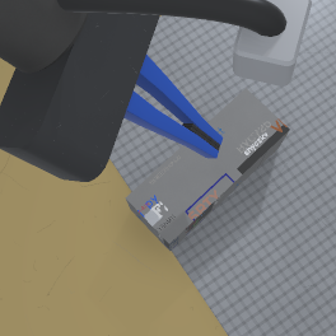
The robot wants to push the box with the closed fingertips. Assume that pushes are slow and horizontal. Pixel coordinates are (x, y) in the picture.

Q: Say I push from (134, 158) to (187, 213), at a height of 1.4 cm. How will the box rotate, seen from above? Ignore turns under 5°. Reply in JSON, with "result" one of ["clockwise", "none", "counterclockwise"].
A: {"result": "counterclockwise"}
